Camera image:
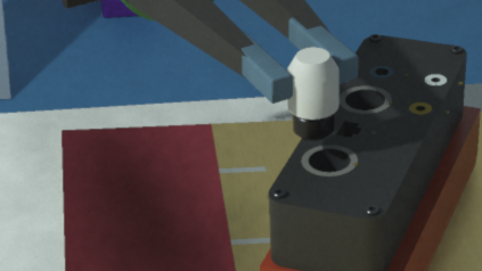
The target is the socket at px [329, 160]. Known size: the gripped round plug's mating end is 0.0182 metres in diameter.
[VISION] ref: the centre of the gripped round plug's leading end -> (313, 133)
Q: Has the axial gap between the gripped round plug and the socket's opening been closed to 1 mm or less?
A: No
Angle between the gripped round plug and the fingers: 89 degrees
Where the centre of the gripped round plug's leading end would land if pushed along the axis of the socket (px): (313, 151)
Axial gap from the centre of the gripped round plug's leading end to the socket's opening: 9 mm
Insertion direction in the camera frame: [0.06, 0.77, 0.63]
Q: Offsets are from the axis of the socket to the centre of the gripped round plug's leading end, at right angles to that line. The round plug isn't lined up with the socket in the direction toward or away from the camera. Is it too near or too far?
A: Too far
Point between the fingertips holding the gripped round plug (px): (315, 79)
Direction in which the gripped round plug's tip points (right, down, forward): [0.06, 0.77, 0.63]
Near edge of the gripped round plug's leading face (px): (313, 141)
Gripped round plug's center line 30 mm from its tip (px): (312, 73)
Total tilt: 0 degrees
